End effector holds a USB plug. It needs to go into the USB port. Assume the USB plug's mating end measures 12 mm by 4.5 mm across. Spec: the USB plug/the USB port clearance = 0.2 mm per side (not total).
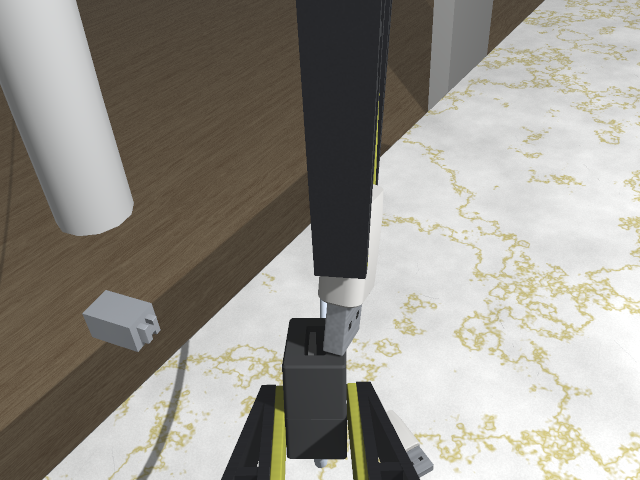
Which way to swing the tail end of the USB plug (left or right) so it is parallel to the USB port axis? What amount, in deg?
5.5° left

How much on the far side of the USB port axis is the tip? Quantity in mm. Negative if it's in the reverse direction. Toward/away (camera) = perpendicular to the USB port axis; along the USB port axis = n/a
-0.9

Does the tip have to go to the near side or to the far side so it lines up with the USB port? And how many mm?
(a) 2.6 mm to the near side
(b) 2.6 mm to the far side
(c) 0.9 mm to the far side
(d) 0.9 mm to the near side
c

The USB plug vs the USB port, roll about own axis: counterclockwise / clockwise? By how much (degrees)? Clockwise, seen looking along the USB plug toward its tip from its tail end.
18.6° clockwise

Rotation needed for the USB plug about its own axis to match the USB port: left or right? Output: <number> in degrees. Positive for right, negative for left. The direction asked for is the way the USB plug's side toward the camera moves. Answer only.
18.6

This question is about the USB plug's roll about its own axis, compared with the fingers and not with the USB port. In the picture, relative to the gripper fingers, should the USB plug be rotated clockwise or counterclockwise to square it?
It should be rotated counterclockwise.

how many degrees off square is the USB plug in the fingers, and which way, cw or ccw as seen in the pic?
12.2° cw

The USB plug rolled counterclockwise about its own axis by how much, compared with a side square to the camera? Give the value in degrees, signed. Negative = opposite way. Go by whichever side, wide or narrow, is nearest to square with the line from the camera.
-15.6
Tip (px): [341, 340]
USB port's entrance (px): [315, 340]
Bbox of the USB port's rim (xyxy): [303, 326, 327, 355]
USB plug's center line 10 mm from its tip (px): [345, 300]
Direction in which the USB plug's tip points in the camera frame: [-0.07, 0.92, 0.39]
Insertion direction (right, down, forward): [0.03, 0.93, 0.37]

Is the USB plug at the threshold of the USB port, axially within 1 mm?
Yes
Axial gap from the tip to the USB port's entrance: 0.4 mm
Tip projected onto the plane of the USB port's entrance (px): [341, 341]
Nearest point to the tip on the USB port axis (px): [315, 338]
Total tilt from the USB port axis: 5.6°
